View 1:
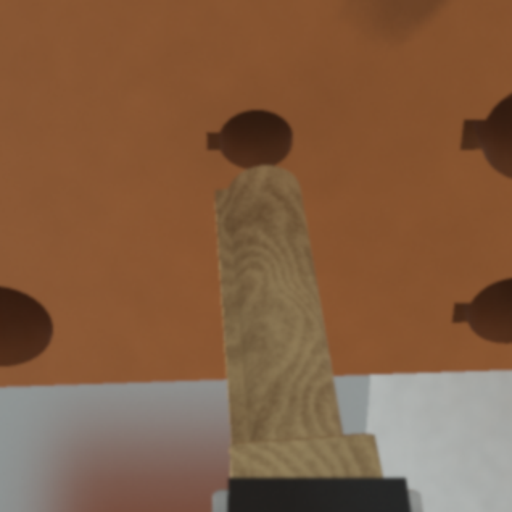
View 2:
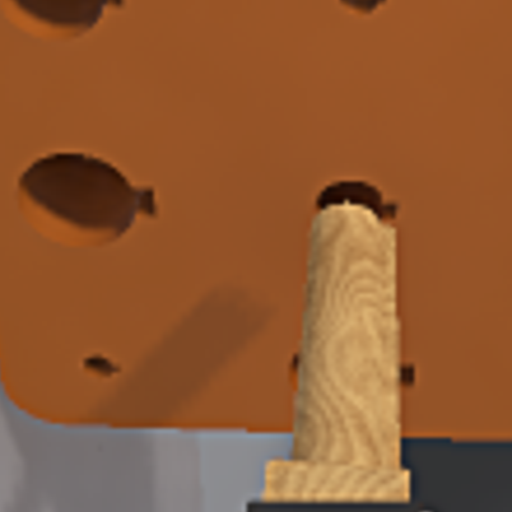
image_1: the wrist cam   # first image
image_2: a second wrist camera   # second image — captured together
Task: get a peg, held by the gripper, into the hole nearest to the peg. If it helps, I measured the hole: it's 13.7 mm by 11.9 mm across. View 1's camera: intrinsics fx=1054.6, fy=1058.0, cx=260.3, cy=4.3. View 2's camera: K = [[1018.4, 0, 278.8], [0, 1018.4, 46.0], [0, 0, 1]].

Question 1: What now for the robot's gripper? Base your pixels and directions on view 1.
Tilt the peg's tail end 2.4° left, pivoting on its tip. Shift the peg 1 mm left and 3 mm towards the camera. Then push it straight in.
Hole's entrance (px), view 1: (256, 140)
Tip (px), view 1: (263, 194)
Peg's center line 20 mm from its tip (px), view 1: (276, 293)
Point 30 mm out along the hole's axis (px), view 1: (264, 280)
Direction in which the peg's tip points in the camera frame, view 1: [-0.08, -0.51, 0.86]
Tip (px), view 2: (346, 231)
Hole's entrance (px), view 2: (350, 208)
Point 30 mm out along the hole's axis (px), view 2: (354, 345)
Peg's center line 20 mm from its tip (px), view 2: (342, 326)
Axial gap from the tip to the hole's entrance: 9 mm
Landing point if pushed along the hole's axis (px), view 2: (345, 194)
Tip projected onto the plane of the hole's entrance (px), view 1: (261, 155)
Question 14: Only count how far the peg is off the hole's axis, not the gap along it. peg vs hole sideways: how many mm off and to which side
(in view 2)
1 mm, left
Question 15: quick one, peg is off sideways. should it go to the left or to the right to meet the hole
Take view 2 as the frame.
to the right
